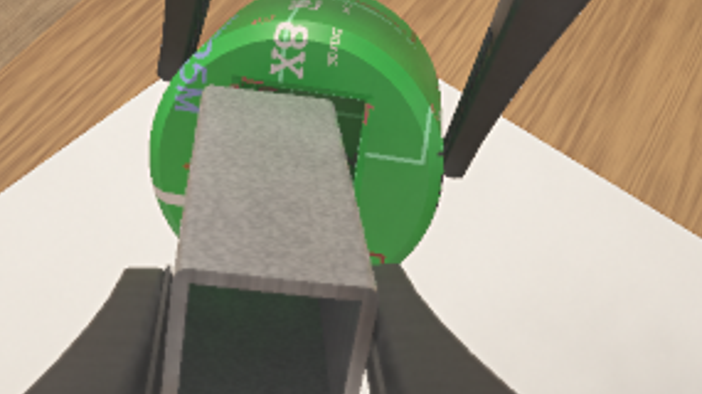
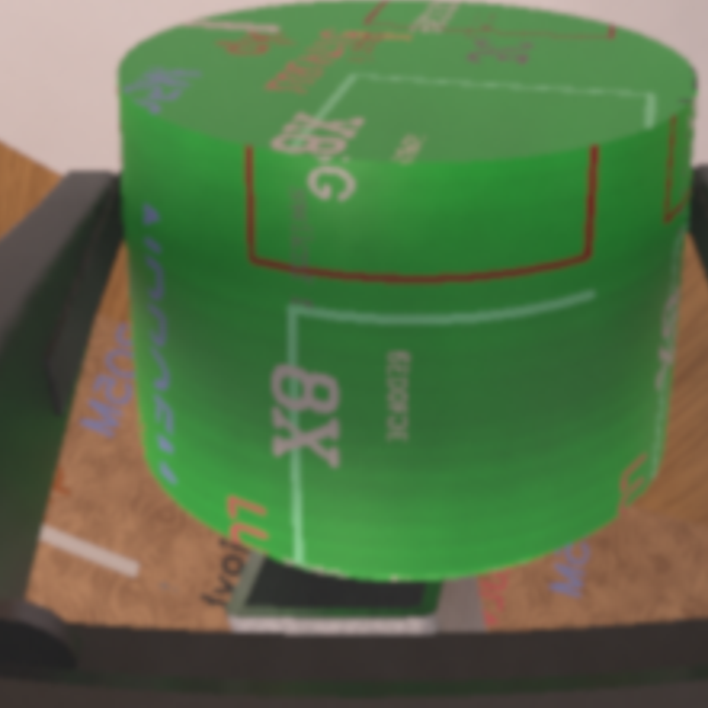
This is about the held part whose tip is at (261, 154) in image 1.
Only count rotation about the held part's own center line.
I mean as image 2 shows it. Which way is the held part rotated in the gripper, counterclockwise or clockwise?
counterclockwise
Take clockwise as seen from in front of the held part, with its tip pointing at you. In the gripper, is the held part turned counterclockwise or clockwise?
counterclockwise
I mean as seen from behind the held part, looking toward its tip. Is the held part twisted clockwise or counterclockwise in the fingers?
clockwise
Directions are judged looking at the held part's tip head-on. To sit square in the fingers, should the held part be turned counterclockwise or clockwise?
clockwise
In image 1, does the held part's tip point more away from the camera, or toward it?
away
